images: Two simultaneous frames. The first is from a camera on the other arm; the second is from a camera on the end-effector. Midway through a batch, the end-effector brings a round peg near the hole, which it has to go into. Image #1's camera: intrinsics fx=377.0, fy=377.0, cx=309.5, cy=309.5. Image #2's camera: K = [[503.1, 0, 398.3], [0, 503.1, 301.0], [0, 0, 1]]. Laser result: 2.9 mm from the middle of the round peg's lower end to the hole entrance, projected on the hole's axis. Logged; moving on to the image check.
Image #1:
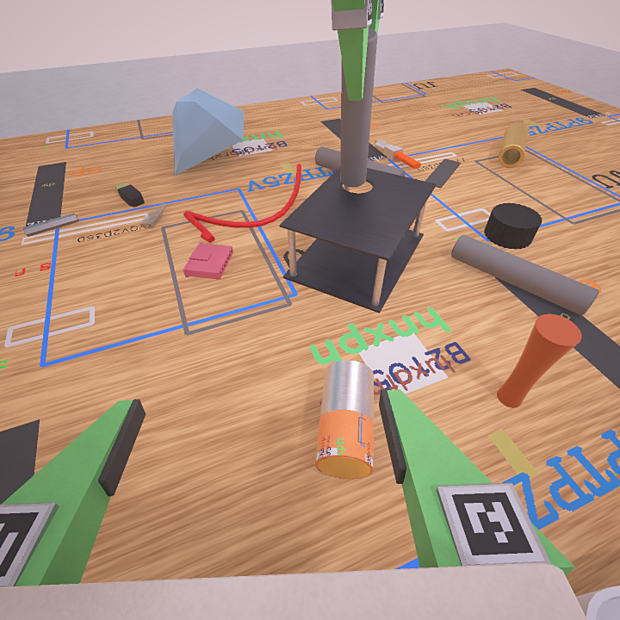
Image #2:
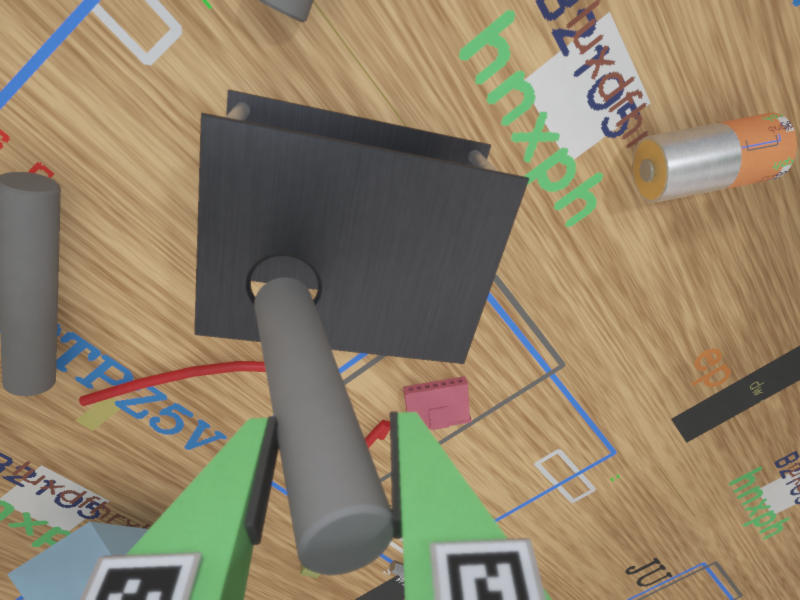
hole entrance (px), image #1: x=357, y=184
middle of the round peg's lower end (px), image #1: x=353, y=179
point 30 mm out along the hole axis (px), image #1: x=361, y=143
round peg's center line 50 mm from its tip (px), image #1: x=356, y=113
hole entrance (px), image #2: x=284, y=287
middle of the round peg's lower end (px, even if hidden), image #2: x=283, y=301
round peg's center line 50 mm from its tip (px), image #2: x=309, y=396
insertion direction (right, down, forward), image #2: [-0.12, -0.51, 0.85]
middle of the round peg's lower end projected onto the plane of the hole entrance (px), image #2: x=283, y=296
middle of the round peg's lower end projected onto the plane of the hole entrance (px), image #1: x=352, y=183
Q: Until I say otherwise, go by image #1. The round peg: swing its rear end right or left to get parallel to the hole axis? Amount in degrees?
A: right, 2°
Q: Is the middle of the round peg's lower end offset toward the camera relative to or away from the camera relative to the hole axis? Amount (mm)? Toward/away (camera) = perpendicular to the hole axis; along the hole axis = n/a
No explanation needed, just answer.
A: away, 1.2 mm
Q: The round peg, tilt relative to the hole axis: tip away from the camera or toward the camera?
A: away
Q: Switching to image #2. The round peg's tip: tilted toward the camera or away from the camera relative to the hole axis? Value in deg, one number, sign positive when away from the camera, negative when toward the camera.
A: 3
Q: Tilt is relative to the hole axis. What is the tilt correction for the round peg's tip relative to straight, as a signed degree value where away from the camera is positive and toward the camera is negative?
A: -3°
